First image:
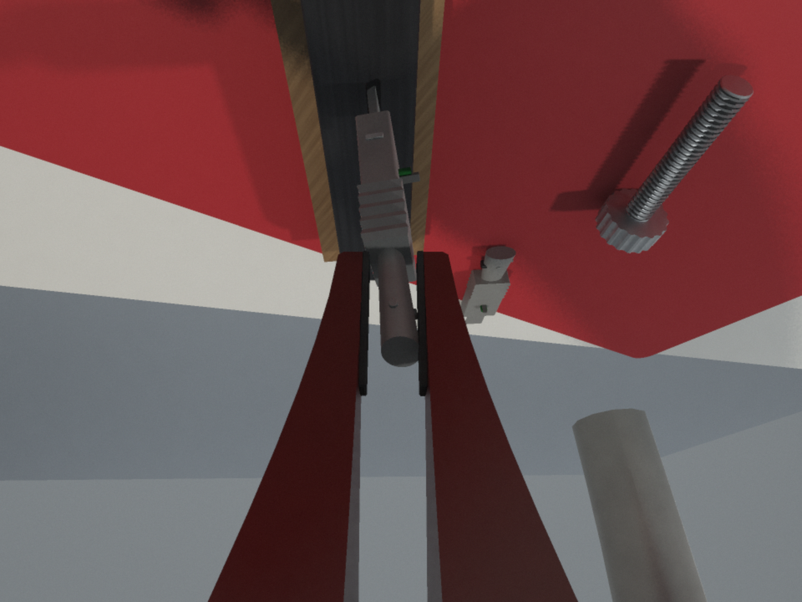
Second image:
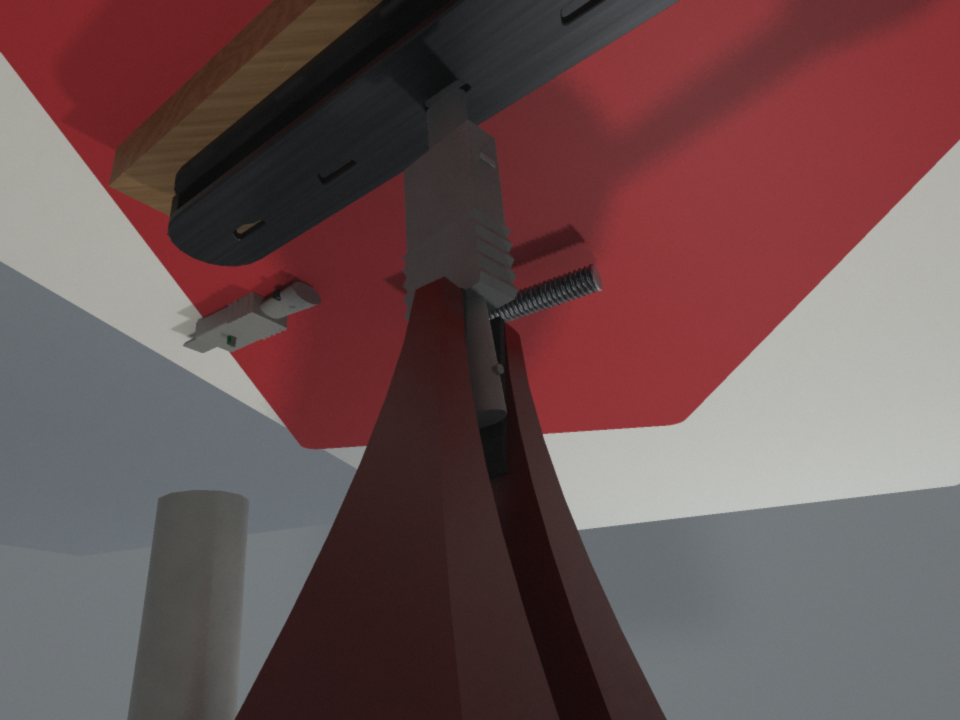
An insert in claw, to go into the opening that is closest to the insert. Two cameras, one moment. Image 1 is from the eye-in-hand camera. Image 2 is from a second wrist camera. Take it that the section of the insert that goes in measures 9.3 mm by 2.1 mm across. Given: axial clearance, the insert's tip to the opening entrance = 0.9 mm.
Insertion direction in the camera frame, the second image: [-0.08, -0.91, 0.42]
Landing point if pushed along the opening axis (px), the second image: (443,98)
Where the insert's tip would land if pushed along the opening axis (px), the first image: (373,99)
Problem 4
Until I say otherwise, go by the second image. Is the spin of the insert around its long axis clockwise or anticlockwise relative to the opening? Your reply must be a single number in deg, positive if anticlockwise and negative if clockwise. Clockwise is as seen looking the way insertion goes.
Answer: 7
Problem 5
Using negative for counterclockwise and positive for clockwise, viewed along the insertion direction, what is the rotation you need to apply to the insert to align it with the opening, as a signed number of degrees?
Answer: +7°
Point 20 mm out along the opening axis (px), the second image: (451,180)
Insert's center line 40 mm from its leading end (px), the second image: (458,282)
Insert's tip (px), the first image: (373,102)
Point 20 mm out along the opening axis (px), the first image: (380,161)
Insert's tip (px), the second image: (443,101)
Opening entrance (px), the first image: (373,98)
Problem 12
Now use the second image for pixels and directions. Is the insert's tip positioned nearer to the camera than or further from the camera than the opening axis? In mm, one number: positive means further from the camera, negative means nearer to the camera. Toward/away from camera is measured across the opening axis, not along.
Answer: 0.2
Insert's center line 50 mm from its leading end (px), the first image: (393,284)
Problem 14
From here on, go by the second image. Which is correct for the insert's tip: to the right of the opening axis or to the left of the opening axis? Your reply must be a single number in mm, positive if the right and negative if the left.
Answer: -0.2
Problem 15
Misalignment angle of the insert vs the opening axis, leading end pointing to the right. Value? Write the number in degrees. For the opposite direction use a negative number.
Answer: 0
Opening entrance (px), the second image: (444,97)
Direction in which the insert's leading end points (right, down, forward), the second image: [-0.08, -0.91, 0.42]
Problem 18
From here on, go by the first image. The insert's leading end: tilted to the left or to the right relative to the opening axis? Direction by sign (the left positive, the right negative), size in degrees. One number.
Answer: 0
